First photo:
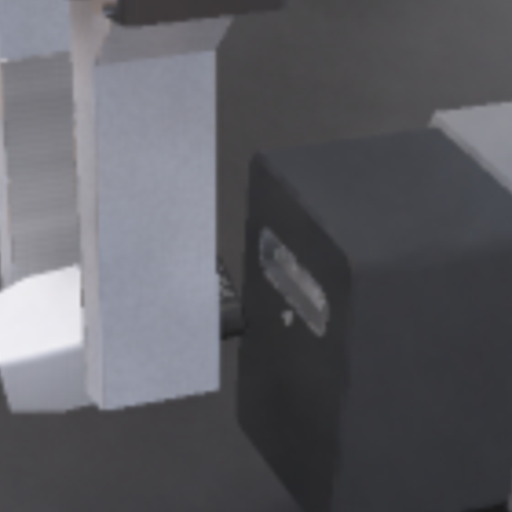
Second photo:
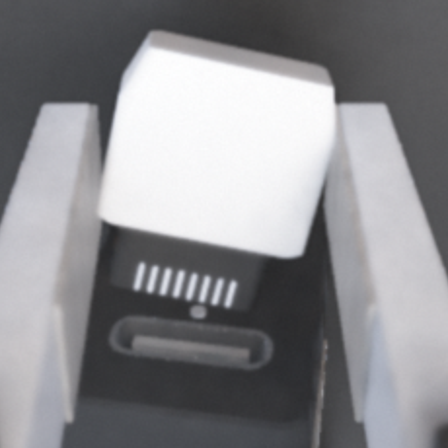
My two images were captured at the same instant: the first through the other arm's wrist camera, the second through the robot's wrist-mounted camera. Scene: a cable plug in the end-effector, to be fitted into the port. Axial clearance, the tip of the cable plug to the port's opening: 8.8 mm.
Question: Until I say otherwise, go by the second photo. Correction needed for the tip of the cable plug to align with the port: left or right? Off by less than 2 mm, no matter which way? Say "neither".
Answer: neither
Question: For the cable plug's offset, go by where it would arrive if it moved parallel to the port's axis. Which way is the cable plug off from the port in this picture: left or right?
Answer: left
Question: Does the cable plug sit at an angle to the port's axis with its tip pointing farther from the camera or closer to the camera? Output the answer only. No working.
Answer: Closer
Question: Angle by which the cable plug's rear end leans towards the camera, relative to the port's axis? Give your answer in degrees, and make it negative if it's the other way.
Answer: -10.9
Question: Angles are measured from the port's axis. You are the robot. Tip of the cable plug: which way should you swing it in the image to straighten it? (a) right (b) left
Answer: a
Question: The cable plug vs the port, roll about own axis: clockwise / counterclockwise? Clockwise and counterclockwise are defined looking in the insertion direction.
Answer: Counterclockwise
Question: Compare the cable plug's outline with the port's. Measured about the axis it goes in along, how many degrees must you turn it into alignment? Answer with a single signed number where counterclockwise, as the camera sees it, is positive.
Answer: -9.7 degrees
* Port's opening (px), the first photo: (292, 280)
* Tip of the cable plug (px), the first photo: (233, 292)
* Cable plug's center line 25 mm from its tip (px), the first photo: (44, 342)
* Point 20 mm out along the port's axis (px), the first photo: (149, 304)
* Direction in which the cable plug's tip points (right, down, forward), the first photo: [0.96, -0.26, 0.06]
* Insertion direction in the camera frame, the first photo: [0.92, -0.17, 0.35]
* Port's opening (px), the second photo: (190, 341)
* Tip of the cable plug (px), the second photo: (181, 290)
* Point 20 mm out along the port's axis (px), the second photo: (188, 218)
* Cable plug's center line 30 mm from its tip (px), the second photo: (238, 67)
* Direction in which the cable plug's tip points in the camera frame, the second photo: [-0.23, 0.90, 0.36]
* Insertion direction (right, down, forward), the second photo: [0.00, 0.84, 0.54]
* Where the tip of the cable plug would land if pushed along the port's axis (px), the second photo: (182, 342)
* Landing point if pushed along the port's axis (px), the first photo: (295, 282)
